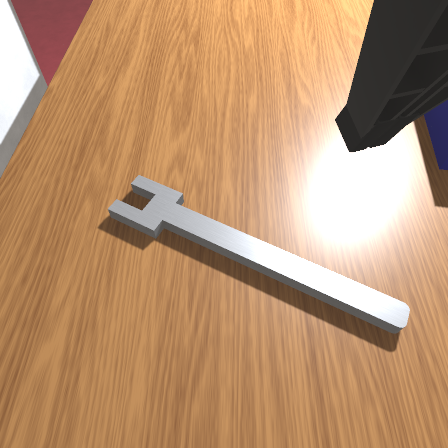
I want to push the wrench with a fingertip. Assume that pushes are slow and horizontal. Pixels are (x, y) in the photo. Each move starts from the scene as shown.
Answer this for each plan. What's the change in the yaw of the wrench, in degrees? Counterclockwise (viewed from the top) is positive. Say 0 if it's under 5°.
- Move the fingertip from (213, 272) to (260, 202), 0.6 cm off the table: -27
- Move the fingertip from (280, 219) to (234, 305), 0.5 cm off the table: -34
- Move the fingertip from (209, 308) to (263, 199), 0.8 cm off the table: 32
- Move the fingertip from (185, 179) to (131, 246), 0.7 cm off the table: 30
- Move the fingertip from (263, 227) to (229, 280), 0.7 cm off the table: -27
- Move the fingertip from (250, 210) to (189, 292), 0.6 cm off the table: 28
